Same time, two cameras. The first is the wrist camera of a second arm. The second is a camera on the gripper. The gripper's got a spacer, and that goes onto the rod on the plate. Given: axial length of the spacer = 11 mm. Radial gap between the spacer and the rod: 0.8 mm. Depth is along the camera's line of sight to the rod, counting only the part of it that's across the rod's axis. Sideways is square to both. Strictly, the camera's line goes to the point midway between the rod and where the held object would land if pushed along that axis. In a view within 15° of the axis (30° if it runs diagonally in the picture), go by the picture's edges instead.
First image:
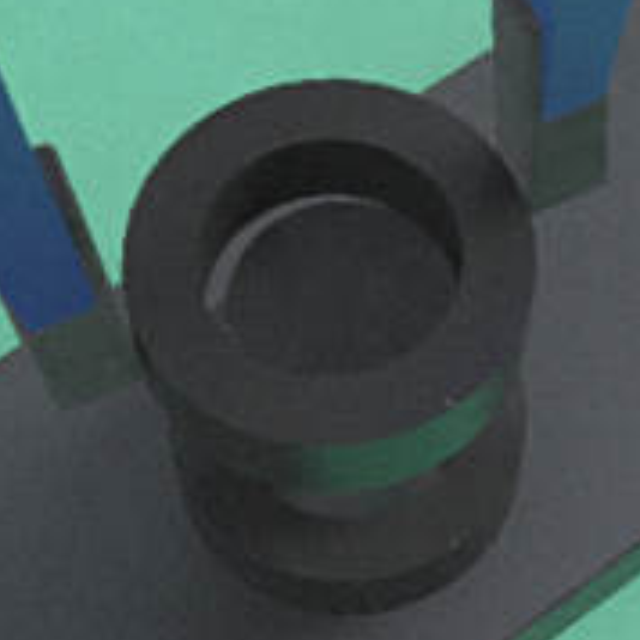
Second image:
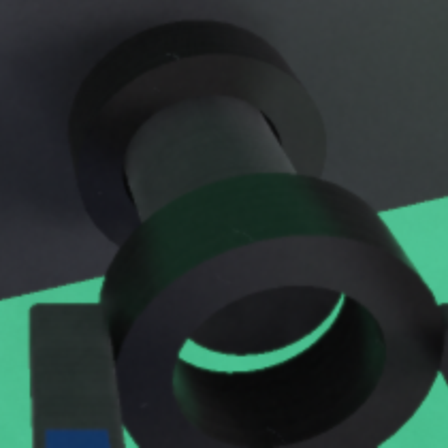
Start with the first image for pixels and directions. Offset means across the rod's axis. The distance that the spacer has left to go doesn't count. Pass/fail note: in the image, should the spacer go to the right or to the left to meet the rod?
To the right

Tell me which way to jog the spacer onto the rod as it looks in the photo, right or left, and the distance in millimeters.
Right, 1.2 millimeters

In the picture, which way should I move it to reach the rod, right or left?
right

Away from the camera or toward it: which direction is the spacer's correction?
Away from the camera.
